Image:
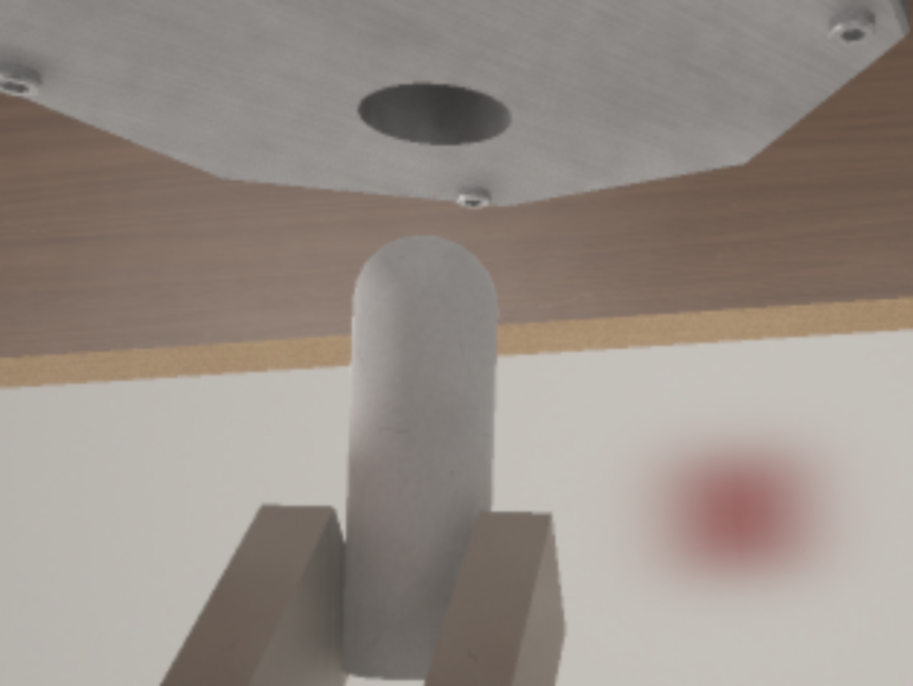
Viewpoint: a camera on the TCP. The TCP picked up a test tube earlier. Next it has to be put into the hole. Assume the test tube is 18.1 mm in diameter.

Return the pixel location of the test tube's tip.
[429, 238]
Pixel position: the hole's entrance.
[436, 116]
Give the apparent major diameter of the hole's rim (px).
154 px
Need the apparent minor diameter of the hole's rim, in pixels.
61 px
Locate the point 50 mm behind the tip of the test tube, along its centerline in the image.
[417, 622]
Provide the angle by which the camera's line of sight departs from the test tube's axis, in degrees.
77°
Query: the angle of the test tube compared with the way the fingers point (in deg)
50°
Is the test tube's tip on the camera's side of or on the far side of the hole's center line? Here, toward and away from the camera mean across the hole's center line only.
camera's side
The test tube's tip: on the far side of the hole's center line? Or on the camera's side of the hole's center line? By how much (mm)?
camera's side, 4.4 mm
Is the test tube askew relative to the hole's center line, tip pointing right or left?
right
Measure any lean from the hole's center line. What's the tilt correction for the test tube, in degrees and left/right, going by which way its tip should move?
4° left
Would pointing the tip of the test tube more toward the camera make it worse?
Yes
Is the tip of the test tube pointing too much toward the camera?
Yes
